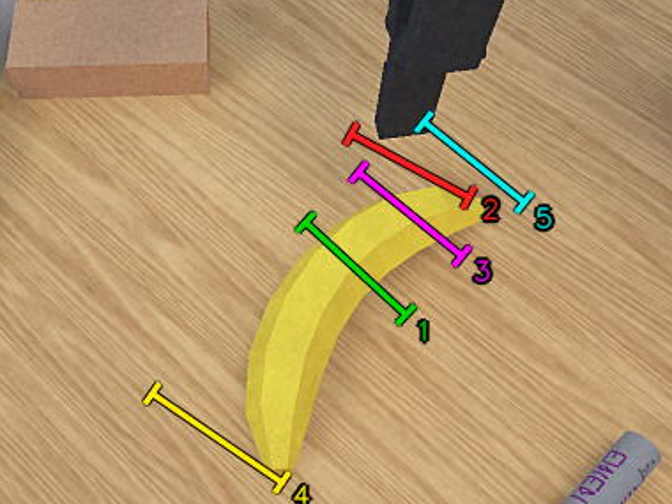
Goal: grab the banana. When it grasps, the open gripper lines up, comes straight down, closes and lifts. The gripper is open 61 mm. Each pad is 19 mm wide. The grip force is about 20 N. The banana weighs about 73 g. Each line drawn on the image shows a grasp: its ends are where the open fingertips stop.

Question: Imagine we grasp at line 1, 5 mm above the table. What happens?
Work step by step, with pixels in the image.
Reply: Open fingertips: (305, 222) and (406, 314)
Way in: clear.
The fingers overlap it by 22 mm from their tips.
Width at the pads: 31 mm
Once gripped, the pads press on it head-on.
Weight: about 73 g
Center of mass: (342, 290), 18 mm horizontally from the middle of where it's gripped
The pads can hold that.
Answer: It's held firmly, and lifts cleanly.
